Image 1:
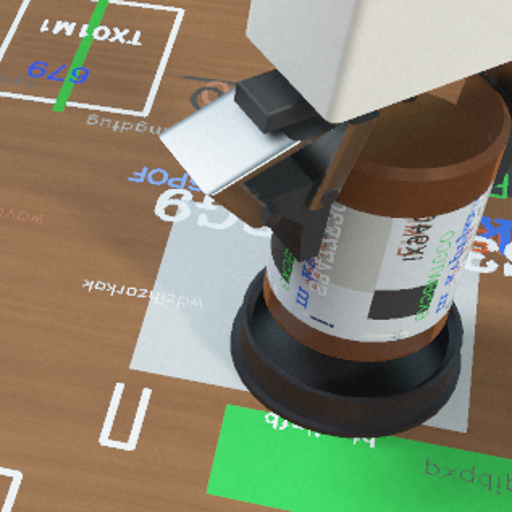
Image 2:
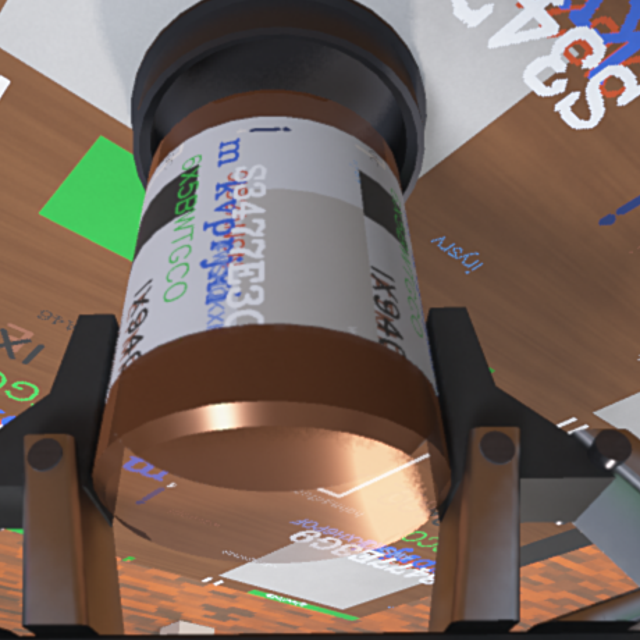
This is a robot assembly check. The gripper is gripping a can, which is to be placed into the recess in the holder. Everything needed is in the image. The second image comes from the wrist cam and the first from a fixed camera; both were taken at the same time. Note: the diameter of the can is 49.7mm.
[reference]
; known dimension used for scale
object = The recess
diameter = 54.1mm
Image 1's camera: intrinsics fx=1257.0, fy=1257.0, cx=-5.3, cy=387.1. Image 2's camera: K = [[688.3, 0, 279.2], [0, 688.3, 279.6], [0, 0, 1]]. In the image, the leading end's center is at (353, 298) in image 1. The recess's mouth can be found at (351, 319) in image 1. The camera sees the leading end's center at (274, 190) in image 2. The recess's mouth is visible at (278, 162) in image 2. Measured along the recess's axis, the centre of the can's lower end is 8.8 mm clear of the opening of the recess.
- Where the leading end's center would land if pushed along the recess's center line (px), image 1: (348, 320)
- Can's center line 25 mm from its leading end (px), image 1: (370, 231)
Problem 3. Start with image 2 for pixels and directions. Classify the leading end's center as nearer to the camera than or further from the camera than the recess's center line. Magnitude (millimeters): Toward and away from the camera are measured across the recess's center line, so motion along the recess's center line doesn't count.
0 mm
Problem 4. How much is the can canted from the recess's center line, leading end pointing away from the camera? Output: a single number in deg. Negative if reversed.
-0.5
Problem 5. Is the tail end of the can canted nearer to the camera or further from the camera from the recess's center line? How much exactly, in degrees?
0.5° further
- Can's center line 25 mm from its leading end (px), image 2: (273, 284)
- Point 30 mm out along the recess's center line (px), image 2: (278, 267)
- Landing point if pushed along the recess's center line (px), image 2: (274, 162)
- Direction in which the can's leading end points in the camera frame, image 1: [0.04, 0.64, 0.77]
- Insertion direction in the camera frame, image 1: [0.05, 0.64, 0.77]
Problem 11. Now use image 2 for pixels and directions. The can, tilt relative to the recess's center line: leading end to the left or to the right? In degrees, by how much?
0.0°
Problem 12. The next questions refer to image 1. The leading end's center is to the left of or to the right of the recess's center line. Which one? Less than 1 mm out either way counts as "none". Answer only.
none
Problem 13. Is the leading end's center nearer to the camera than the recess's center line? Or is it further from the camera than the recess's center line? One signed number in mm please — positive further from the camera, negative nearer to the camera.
-1
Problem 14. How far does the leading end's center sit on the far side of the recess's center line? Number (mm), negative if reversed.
-1
